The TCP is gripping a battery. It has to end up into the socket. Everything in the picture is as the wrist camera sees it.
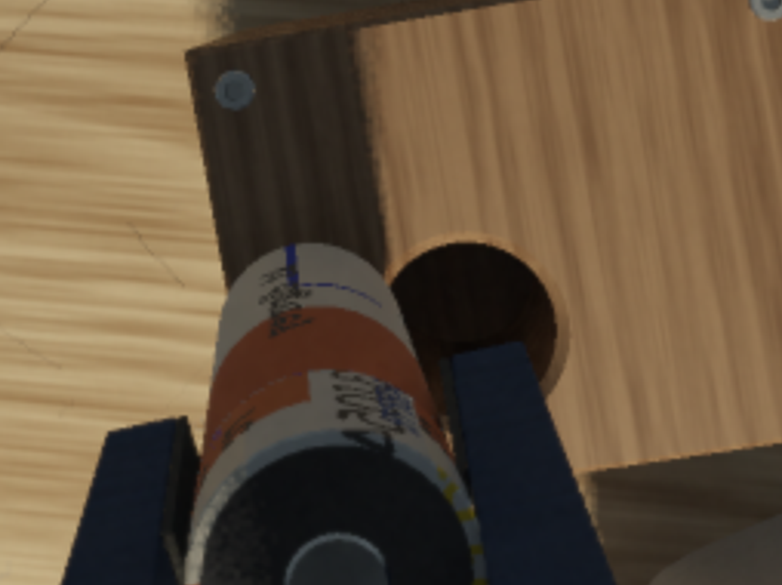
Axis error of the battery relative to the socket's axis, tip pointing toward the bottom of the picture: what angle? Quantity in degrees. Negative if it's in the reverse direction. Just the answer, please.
0
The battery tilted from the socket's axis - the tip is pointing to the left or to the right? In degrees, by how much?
left, 6°
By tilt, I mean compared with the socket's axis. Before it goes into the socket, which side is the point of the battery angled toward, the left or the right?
It's angled toward the left.
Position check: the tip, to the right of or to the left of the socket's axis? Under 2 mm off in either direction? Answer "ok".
left
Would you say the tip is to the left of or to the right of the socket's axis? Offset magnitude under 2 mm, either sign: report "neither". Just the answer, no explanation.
left
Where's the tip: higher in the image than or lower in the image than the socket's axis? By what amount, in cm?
higher, 0.17 cm
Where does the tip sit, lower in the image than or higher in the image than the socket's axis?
higher
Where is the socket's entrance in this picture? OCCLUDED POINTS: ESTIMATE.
[467, 333]
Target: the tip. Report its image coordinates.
[310, 333]
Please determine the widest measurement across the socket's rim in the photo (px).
181 px
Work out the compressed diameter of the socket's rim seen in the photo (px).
177 px
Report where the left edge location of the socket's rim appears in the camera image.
[376, 332]
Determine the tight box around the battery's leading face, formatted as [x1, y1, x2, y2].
[218, 243, 401, 423]
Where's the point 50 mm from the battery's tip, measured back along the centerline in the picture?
[326, 481]
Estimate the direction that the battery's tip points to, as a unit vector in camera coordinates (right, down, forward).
[-0.04, -0.05, 1.00]
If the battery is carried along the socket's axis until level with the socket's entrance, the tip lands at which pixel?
[315, 317]
